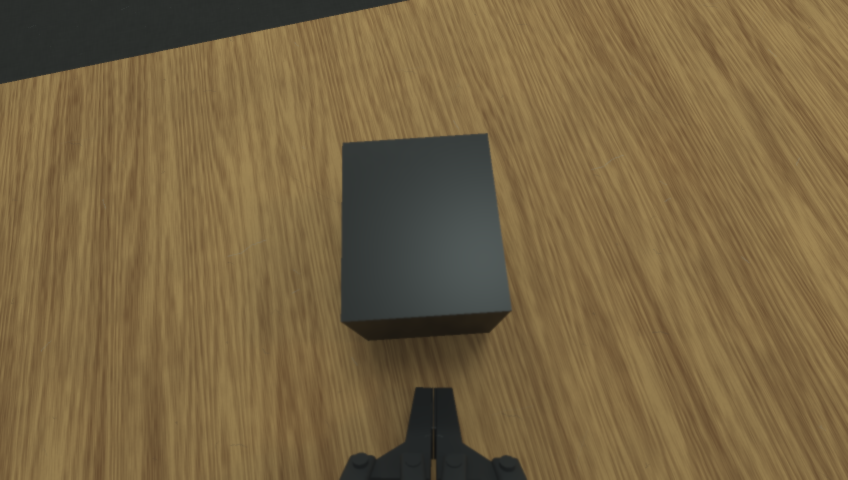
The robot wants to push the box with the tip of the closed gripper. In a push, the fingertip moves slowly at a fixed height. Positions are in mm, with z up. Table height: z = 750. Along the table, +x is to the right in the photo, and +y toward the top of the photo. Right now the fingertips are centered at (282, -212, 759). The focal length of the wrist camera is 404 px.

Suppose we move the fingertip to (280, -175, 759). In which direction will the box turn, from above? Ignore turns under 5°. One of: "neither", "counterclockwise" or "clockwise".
neither

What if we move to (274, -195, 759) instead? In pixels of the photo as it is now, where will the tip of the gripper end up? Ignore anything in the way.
(414, 356)

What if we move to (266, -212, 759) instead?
(391, 401)
